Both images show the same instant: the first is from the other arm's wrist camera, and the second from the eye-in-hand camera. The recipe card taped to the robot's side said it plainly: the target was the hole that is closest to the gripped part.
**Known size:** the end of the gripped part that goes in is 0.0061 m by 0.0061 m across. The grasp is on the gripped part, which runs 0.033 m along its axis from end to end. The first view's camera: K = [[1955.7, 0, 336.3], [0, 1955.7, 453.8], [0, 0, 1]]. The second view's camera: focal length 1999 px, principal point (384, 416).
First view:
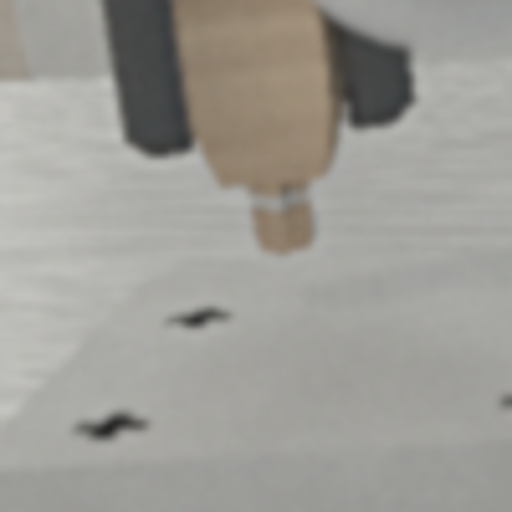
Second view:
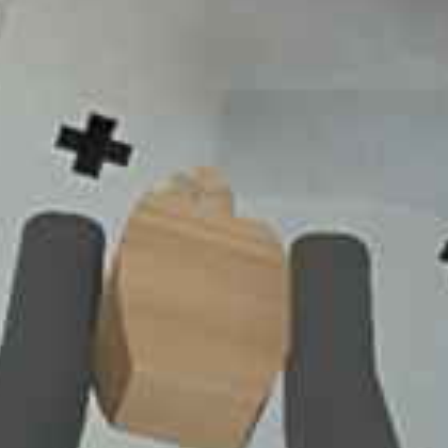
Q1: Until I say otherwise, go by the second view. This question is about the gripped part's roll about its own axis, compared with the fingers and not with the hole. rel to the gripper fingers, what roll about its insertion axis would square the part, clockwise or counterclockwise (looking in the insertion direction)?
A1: counterclockwise
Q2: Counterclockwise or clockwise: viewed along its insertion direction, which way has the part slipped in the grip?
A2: It has slipped clockwise in the grip.
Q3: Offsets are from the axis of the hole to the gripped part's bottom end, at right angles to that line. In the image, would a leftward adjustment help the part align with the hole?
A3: Yes
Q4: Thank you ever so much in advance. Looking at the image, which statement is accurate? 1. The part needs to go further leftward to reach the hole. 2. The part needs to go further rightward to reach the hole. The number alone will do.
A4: 1
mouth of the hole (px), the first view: (199, 318)
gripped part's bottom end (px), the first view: (287, 249)
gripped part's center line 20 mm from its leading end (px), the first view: (260, 56)
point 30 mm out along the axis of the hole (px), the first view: (153, 29)
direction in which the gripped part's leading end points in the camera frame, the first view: [0.13, 0.93, 0.34]
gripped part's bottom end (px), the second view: (201, 186)
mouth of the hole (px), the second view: (94, 146)
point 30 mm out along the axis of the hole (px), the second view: (65, 345)
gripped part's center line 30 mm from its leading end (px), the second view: (187, 394)
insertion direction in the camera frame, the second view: [-0.03, -0.65, 0.76]
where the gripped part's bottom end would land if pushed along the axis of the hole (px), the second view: (203, 151)
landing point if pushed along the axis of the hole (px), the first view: (295, 303)
